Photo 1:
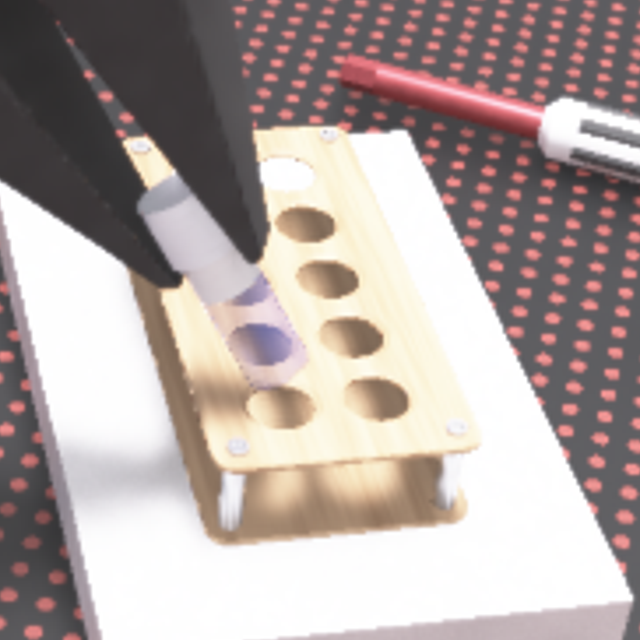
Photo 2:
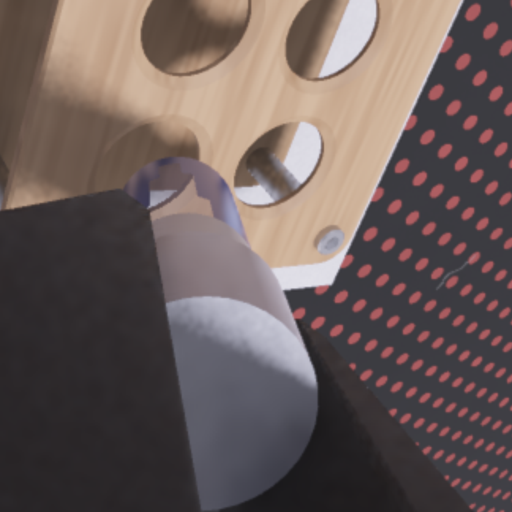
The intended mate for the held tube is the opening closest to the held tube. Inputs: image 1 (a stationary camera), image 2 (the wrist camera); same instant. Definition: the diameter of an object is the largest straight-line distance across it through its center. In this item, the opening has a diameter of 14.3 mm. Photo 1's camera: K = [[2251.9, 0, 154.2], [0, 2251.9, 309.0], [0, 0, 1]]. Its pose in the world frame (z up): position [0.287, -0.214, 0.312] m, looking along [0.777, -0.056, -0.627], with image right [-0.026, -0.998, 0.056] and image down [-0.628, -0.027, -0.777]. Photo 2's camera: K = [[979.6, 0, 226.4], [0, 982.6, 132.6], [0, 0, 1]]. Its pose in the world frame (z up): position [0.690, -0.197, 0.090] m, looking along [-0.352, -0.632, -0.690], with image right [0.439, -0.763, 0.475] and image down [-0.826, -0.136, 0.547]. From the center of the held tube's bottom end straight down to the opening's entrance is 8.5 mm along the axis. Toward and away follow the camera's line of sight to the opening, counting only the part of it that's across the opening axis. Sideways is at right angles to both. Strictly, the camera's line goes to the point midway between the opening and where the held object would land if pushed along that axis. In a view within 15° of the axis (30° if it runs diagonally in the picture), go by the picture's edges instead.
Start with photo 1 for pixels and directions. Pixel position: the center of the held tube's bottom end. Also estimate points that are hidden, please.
(280, 371)
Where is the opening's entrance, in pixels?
(281, 403)
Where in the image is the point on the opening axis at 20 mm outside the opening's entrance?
(290, 329)
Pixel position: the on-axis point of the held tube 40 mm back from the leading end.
(189, 215)
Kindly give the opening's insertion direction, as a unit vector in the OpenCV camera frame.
[-0.06, 0.78, 0.63]
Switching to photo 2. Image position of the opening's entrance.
(151, 173)
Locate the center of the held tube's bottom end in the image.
(176, 212)
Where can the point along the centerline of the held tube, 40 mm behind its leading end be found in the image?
(197, 365)
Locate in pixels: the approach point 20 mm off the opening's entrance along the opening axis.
(228, 278)
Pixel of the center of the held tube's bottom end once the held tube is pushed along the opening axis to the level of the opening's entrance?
(145, 170)
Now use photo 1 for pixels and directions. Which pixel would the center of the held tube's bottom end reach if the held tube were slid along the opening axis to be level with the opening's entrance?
(276, 402)
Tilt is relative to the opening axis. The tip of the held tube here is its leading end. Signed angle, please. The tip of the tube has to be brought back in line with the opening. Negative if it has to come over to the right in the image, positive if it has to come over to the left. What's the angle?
33°
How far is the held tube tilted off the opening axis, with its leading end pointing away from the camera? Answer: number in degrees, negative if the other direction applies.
-8
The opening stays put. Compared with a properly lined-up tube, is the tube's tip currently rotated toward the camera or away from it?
The tip is rotated 8° toward the camera.
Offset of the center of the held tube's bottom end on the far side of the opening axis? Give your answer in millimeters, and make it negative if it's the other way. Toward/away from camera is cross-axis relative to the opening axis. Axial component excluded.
0.2
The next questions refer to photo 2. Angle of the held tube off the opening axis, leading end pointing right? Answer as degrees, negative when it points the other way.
8
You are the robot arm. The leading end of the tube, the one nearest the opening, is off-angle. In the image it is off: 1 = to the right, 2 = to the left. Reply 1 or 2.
1
